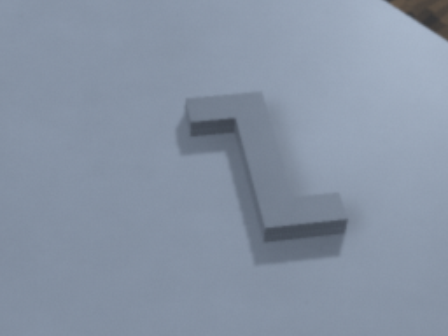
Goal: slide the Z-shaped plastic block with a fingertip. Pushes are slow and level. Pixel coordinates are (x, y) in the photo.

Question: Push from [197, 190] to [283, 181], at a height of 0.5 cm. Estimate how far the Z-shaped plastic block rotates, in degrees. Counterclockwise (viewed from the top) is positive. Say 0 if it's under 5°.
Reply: 27
